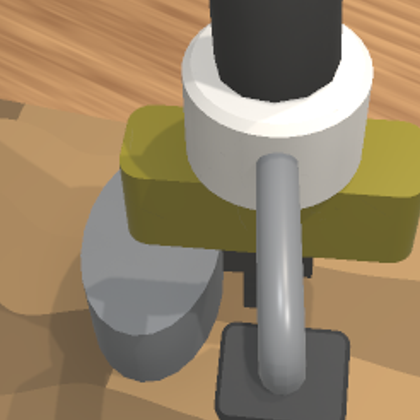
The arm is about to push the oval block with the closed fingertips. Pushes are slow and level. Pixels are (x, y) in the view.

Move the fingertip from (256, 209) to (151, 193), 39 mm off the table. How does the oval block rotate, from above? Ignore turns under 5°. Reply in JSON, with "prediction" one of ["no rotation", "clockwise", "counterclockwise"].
{"prediction": "counterclockwise"}

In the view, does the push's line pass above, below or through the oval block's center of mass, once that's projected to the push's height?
Above it

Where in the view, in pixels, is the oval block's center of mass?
(155, 263)
